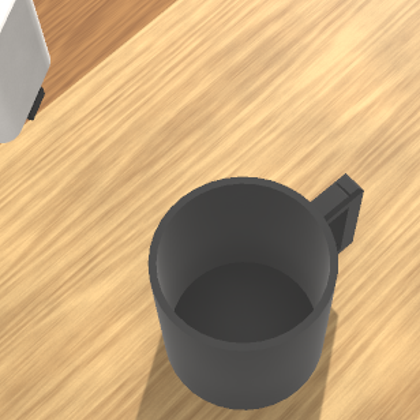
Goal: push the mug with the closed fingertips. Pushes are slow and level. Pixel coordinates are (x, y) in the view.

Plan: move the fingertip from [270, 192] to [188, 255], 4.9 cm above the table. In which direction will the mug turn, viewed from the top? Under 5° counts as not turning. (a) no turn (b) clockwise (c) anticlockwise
c
